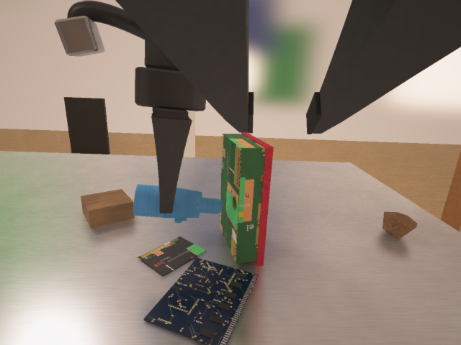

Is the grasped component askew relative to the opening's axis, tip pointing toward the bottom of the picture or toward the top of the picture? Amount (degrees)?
Down, 9°
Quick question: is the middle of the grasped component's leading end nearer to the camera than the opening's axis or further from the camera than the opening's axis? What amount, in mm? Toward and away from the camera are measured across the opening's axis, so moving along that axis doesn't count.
Hard to tell from this view: probably between 8.0 mm nearer and 8.0 mm further. I'd look again from closer, or from another side.
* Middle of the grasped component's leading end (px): (221, 206)
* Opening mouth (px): (234, 203)
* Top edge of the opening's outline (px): (233, 196)
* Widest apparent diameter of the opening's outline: 16 px
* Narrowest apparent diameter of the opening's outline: 4 px
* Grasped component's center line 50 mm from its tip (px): (168, 202)
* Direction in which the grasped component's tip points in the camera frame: [0.97, 0.10, 0.20]
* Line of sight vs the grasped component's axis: 80°
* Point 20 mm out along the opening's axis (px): (214, 205)
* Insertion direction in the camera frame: [0.97, -0.04, 0.25]
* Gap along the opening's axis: 12.2 mm
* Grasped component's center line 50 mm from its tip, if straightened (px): (168, 210)
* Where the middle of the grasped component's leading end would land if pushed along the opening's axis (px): (233, 205)
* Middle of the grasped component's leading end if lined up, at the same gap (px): (222, 204)
